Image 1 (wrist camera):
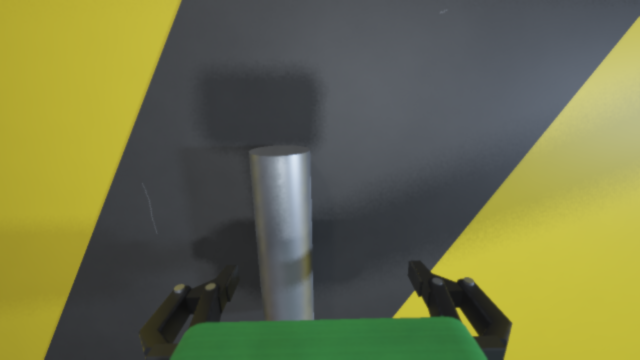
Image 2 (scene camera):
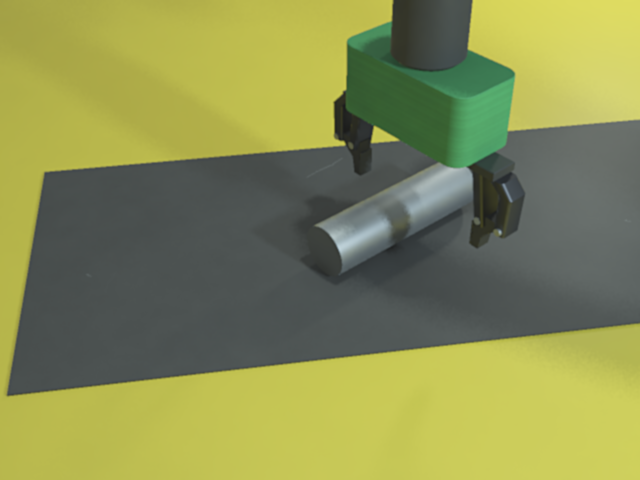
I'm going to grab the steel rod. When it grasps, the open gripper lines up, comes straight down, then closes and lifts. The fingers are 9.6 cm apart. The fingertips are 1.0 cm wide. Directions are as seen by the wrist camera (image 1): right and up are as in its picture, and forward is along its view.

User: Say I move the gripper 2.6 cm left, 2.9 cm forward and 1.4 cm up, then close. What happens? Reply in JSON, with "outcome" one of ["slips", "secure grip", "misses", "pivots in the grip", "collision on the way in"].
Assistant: {"outcome": "secure grip"}

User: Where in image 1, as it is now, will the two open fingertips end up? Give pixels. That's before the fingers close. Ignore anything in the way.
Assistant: [214, 236] and [355, 232]
